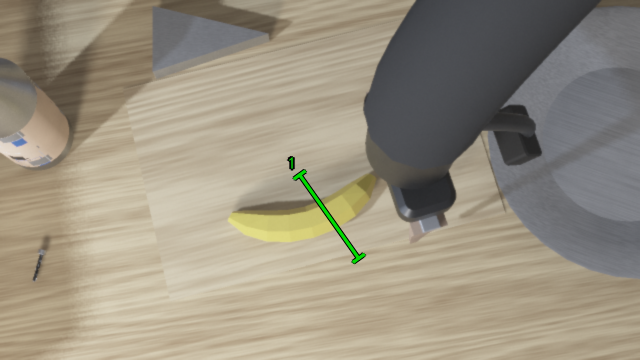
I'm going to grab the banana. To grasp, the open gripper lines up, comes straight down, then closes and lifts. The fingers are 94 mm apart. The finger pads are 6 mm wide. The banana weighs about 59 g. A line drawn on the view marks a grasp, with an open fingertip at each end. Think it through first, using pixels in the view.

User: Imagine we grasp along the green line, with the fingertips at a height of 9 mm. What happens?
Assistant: Open fingertips: [299, 174] and [358, 258]
Way in: clear.
The fingers overlap it by 17 mm from their tips.
Width at the pads: 30 mm
Once gripped, the pads press on it about 5° from head-on.
Weight: about 59 g
Center of mass: [307, 215], 19 mm horizontally from the middle of where it's gripped
The pads can hold that.
Answer: It's held firmly, and lifts cleanly.
